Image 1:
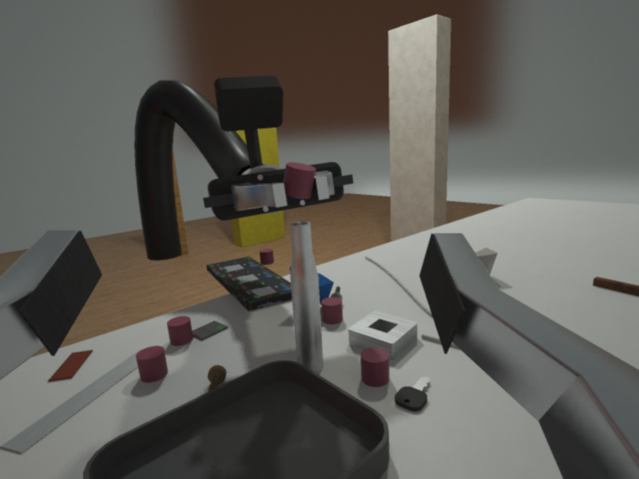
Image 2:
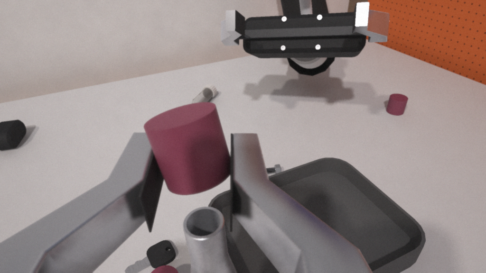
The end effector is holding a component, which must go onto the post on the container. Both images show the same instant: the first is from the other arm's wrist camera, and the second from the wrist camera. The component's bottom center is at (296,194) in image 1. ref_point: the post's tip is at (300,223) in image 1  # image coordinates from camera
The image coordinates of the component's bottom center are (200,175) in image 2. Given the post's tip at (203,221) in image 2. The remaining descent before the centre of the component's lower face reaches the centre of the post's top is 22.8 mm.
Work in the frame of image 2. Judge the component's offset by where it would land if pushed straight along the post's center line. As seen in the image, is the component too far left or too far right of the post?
Too far right
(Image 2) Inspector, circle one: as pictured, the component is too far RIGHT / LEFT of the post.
Right
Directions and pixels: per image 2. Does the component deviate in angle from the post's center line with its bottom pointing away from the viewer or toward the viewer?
Toward
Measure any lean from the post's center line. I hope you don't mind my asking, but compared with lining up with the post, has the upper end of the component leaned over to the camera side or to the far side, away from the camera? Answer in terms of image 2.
Far side
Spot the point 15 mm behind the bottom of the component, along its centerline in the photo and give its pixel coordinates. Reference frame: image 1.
(299,174)
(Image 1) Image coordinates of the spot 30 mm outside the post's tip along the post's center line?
(297,184)
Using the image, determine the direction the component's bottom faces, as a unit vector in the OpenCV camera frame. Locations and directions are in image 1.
[-0.20, 0.91, 0.38]
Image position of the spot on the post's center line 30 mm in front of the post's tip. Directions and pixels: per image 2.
(192,158)
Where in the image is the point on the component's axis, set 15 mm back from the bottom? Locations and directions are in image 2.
(186,133)
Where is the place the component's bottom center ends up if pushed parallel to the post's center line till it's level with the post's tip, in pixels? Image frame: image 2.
(207,221)
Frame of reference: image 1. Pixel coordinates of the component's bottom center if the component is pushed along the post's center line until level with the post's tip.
(298,223)
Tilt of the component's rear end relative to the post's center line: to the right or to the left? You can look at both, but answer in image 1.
Right
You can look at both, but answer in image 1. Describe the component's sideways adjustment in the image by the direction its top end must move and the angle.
Left, 14°
